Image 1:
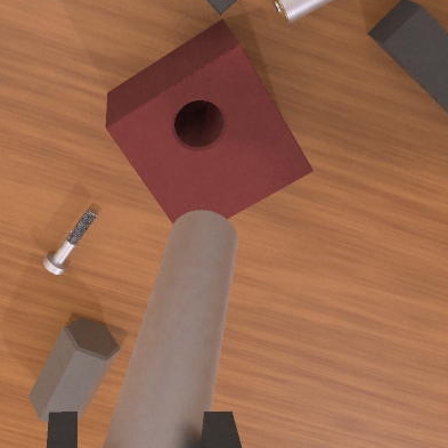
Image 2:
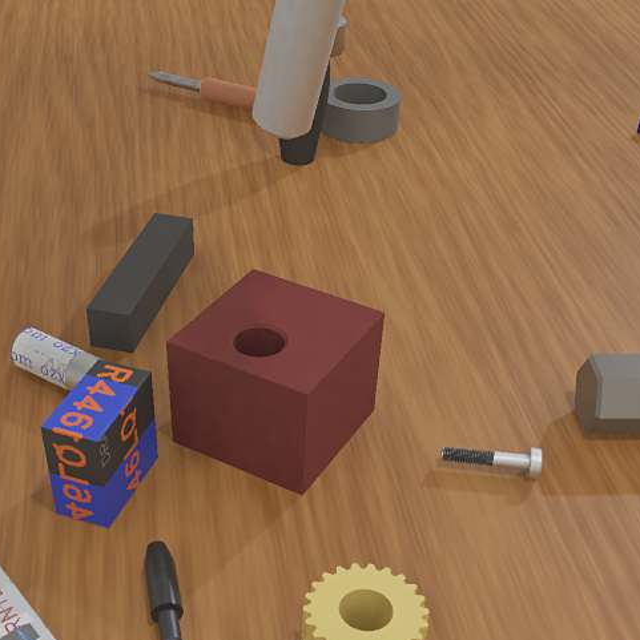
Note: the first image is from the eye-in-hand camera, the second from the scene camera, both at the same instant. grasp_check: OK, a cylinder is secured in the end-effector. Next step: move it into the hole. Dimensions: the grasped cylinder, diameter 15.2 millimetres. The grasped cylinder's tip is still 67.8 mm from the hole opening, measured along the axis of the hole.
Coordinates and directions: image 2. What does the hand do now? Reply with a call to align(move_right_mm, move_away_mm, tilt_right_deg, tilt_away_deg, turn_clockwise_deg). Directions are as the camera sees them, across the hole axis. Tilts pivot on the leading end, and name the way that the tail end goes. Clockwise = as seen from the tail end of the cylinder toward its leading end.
align(-4.9, 4.1, -11, 10, 0)
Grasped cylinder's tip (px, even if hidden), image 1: [204, 234]
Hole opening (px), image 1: [199, 125]
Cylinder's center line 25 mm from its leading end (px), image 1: [188, 302]
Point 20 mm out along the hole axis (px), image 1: [206, 147]
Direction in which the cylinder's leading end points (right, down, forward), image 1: [0.24, -0.51, 0.83]
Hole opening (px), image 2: [259, 339]
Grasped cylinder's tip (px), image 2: [280, 125]
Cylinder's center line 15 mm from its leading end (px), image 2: [293, 70]
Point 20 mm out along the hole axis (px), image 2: [259, 281]
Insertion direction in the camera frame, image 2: [-0.03, 0.74, 0.68]
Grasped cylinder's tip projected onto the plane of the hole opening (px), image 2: [275, 347]
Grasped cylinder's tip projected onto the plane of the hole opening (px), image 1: [180, 132]
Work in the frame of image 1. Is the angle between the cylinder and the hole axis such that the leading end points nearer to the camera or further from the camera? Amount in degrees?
1° nearer
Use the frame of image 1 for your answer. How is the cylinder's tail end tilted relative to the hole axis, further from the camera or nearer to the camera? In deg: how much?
1° further
